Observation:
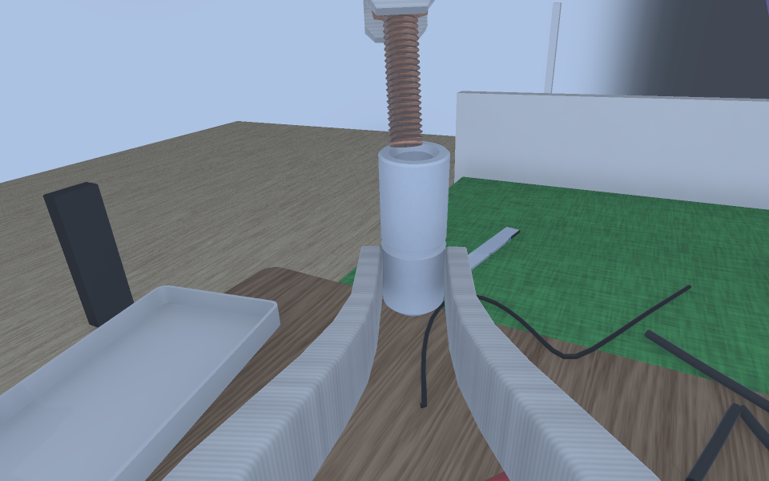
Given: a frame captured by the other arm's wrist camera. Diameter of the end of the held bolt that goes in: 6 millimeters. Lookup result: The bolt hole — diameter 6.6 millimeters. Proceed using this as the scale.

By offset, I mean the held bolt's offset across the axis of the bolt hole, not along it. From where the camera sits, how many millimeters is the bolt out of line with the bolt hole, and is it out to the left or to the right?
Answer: 1.4 mm, to the left

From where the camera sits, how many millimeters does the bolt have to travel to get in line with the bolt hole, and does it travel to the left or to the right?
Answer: 1.4 mm, to the right

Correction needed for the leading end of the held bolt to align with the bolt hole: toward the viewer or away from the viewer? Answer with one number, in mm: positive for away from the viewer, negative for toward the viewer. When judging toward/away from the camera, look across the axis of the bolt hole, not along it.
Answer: 1.0

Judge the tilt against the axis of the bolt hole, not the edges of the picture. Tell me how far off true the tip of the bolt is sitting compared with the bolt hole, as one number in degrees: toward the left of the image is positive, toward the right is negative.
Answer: -3°

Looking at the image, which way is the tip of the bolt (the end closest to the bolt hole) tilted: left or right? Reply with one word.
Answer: right

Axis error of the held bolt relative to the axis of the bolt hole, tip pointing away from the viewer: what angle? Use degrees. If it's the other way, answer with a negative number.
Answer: -26

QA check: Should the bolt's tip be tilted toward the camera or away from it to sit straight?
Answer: The tip should be tilted 26° away from the camera.

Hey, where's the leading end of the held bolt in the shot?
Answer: (406, 145)

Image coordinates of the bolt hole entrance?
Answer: (414, 151)

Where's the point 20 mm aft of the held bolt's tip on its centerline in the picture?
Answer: (400, 24)

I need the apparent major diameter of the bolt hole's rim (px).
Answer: 38 px

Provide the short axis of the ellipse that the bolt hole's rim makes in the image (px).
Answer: 13 px

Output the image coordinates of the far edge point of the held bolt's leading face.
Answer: (406, 147)

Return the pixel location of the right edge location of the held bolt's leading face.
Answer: (423, 144)

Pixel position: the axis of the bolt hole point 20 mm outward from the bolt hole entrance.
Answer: (414, 25)

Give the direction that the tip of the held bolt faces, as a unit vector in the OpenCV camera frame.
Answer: [0.05, 1.00, 0.08]

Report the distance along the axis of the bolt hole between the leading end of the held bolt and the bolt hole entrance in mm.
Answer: 1.5 mm

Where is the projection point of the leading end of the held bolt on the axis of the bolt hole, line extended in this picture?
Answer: (414, 143)

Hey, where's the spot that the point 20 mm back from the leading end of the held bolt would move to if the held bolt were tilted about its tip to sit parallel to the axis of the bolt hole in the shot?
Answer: (405, 15)

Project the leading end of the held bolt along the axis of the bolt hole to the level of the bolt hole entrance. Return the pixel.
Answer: (406, 153)
